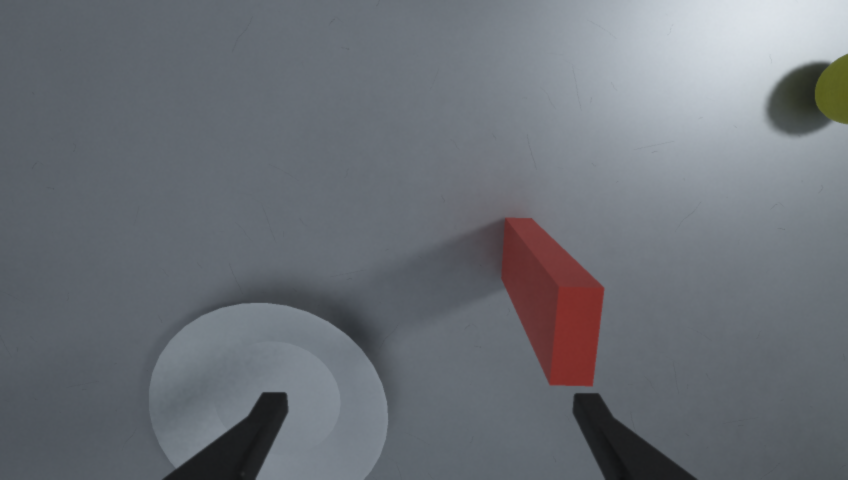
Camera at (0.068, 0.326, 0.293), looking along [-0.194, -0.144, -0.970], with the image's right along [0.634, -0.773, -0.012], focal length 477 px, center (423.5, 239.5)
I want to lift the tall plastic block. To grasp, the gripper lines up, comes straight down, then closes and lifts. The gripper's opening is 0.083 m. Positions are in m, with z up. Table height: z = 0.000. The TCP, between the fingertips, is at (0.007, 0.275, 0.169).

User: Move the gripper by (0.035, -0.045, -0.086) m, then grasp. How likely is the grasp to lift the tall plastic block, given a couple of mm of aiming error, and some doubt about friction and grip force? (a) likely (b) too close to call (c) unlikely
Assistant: a

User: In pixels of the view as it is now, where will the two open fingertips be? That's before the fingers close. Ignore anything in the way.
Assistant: (462, 298) and (641, 299)

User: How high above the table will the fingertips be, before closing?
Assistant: 0.082 m

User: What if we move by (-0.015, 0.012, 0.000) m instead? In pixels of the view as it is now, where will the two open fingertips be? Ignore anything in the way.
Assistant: (226, 413) and (507, 414)

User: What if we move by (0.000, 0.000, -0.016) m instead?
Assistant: (302, 374) and (558, 375)
